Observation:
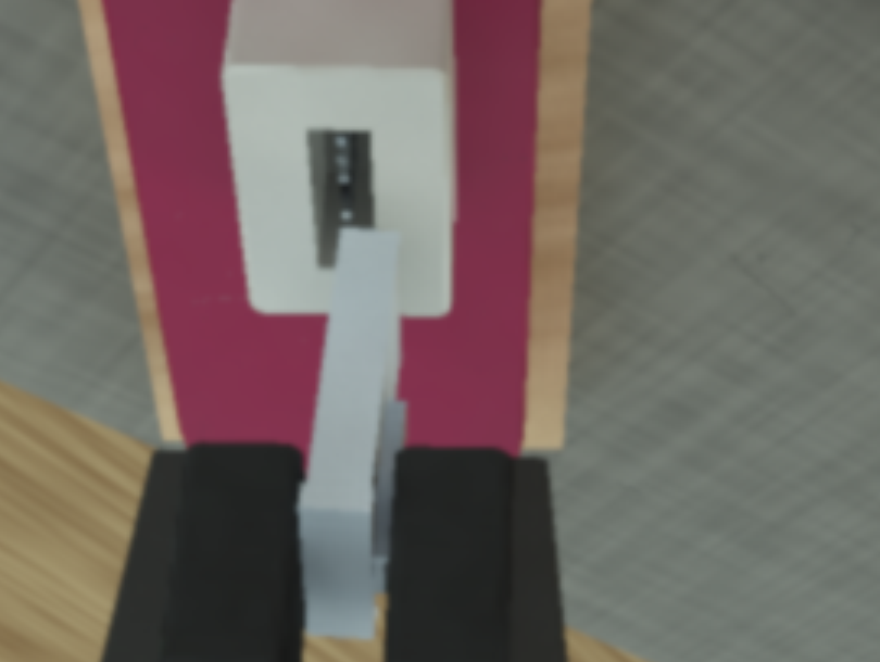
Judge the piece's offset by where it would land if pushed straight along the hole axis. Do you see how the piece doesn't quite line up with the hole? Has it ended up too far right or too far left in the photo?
It's ended up too far right.
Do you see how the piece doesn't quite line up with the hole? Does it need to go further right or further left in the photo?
It needs to go further left.
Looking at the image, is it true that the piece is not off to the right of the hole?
No
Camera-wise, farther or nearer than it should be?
Farther
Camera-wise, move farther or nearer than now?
Nearer
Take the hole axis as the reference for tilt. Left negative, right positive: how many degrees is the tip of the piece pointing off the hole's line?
2°
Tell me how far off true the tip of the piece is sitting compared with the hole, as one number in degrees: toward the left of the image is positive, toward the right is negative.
-2°
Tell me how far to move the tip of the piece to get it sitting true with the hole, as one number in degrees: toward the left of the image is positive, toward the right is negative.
2°
